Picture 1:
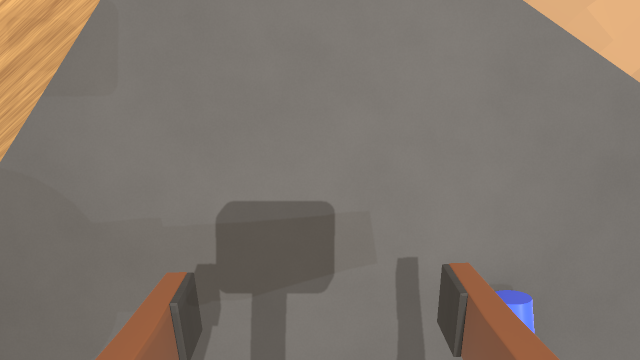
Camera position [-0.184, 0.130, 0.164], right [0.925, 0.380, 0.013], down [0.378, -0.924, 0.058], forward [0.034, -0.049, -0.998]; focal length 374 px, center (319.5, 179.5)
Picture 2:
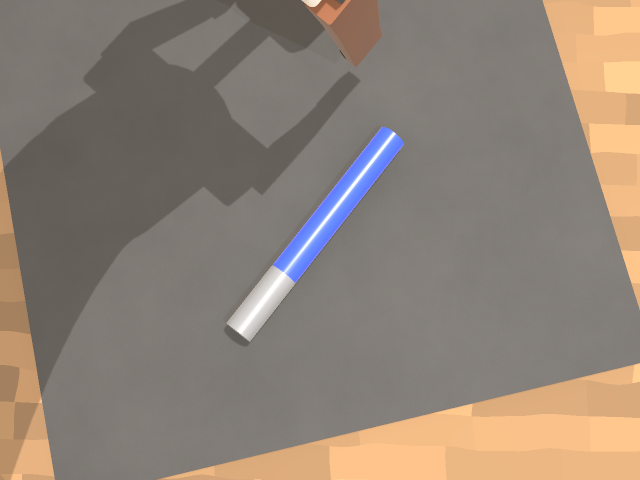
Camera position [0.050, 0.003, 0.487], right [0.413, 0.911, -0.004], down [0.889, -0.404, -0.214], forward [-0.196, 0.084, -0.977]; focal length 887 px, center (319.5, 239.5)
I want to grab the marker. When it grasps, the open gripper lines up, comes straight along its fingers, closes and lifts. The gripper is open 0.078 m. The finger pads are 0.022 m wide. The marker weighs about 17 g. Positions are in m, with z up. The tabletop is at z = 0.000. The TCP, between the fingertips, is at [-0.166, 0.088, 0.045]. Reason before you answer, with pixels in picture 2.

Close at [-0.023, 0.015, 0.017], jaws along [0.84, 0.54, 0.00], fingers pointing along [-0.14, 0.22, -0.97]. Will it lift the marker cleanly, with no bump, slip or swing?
Open fingertips: [227, 258] and [349, 337]
Their height above the table: 0.017 m
Way in: clear.
The fingers overlap it by 0.002 m from their tips.
They meet a corner or a slope.
That's too steep for friction to hold.
Answer: No
